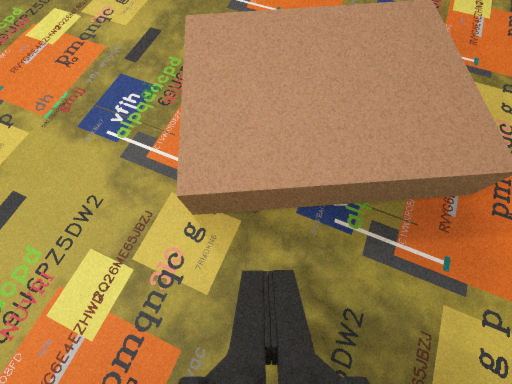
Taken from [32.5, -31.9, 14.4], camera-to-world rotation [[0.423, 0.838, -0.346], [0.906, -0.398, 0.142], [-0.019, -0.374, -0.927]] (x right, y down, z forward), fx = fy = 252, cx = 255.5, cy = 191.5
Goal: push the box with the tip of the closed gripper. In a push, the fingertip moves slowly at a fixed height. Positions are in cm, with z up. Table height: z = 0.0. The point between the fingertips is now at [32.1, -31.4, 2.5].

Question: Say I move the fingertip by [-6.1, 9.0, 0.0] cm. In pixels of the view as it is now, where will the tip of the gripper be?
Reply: [361, 109]

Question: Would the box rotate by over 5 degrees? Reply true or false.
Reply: true
